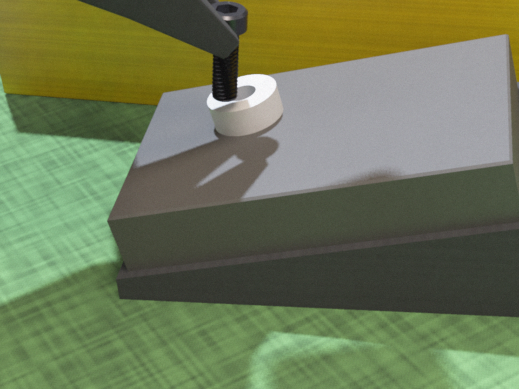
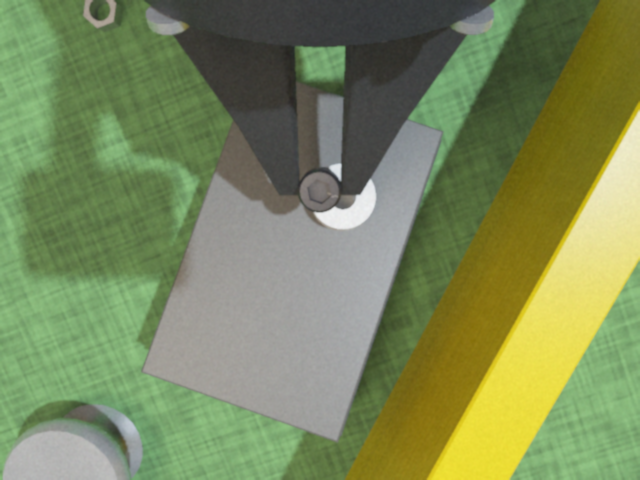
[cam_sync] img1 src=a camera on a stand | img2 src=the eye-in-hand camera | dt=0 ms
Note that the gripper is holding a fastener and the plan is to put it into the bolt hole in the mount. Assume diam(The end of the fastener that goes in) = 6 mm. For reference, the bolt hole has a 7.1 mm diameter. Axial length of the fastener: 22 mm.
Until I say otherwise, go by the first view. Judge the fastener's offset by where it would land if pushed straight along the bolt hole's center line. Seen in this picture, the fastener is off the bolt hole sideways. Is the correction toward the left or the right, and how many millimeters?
Toward the right, 4 mm

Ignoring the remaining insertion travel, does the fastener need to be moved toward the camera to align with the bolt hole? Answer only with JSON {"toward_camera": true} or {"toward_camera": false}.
{"toward_camera": false}

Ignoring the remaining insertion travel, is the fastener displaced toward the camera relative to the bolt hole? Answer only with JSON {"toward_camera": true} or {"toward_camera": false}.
{"toward_camera": true}

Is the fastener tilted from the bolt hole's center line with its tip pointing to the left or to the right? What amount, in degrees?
Left, 18°

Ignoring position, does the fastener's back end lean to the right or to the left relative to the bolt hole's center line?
Right

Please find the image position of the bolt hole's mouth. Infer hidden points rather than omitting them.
(241, 93)

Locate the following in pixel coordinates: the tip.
(224, 96)

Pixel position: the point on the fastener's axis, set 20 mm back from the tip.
(226, 16)

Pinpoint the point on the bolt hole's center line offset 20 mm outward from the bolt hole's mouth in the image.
(216, 17)

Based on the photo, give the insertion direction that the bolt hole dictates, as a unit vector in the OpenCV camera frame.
[0.27, 0.81, 0.52]

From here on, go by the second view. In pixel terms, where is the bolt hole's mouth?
(342, 196)

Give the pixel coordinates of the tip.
(323, 178)

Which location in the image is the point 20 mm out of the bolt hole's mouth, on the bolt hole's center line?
(347, 182)

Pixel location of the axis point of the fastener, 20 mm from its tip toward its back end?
(319, 190)

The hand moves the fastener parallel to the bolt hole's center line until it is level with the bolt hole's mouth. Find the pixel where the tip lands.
(323, 180)

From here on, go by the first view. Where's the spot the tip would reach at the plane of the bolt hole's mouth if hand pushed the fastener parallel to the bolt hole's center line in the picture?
(228, 107)

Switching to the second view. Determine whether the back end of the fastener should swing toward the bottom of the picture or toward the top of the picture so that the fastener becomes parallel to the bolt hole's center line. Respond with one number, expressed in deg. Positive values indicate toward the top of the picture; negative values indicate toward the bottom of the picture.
+18

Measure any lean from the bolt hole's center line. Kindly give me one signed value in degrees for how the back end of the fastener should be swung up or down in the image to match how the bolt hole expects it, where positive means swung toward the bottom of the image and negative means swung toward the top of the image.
-18°
